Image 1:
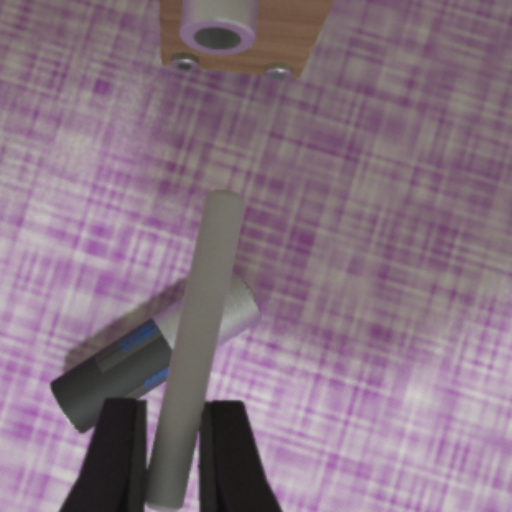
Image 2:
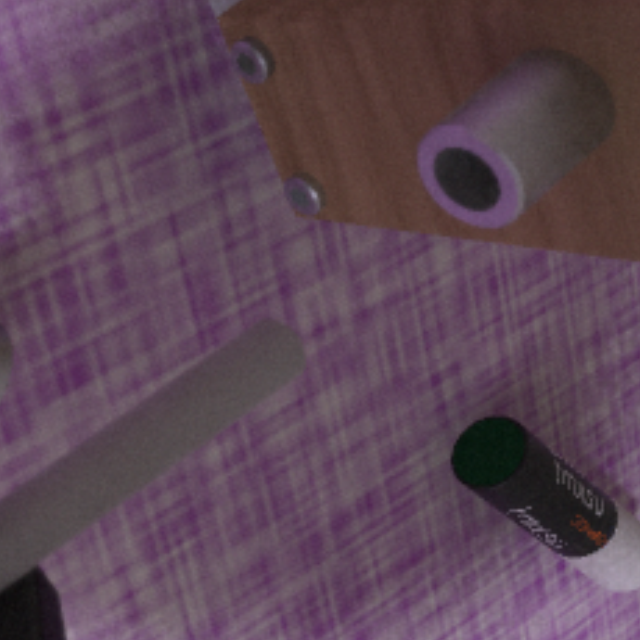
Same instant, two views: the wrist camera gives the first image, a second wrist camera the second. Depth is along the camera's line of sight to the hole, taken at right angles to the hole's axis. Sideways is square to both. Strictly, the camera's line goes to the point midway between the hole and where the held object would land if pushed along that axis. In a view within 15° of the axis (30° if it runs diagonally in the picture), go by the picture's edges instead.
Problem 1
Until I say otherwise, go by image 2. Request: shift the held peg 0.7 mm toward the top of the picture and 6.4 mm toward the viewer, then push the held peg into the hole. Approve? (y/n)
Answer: No. Swing the held peg's back end 5° toward the bottom of the picture and 3° away from the viewer, pivoting on its tip. Then make that move, and push it straight in.
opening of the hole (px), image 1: [217, 38]
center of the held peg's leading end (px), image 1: [227, 193]
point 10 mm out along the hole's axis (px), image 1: [210, 100]
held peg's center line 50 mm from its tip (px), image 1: [162, 500]
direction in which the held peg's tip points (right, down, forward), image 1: [0.21, -0.98, 0.07]
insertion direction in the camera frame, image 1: [0.11, -0.99, 0.07]
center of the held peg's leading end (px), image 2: [287, 342]
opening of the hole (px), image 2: [466, 179]
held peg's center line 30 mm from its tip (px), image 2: [52, 507]
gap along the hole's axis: 23.2 mm
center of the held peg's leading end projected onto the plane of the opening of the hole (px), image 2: [439, 211]
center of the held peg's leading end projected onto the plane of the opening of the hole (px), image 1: [241, 54]
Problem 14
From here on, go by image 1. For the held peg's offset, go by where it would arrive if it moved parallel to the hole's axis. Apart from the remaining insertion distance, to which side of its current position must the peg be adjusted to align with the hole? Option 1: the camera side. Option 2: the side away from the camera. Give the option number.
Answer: 1
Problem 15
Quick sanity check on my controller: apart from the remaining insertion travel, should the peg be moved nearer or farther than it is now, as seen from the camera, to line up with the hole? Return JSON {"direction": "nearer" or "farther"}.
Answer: {"direction": "nearer"}
